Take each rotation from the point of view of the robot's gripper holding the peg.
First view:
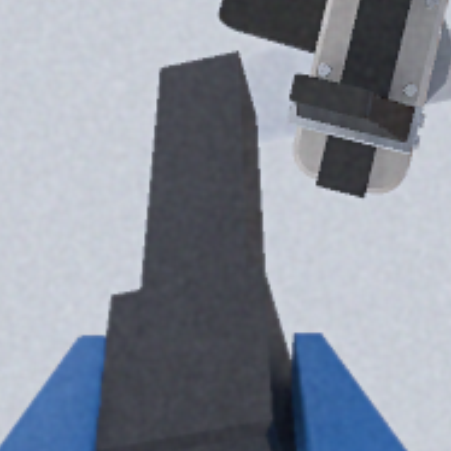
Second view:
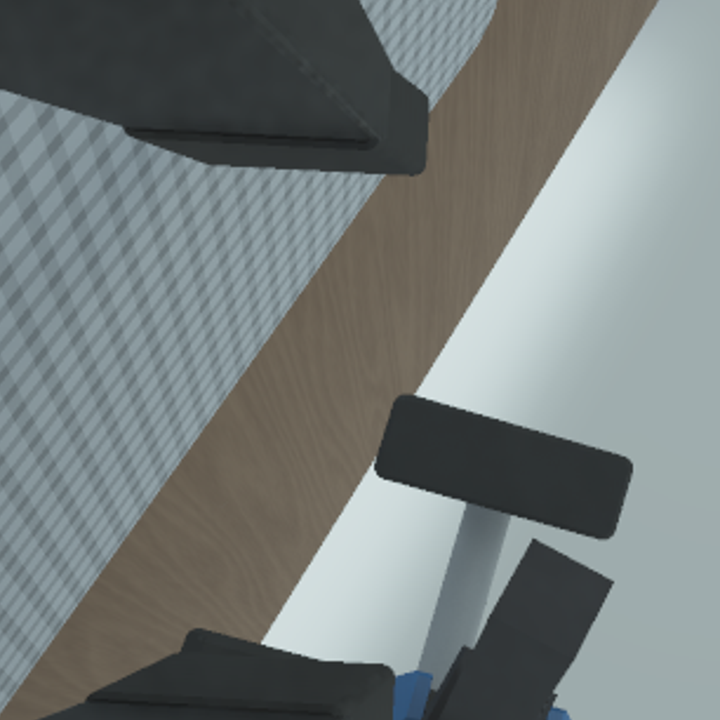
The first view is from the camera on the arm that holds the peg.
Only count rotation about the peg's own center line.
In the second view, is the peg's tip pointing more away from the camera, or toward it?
toward
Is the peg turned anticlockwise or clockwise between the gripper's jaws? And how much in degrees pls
14 degrees anticlockwise
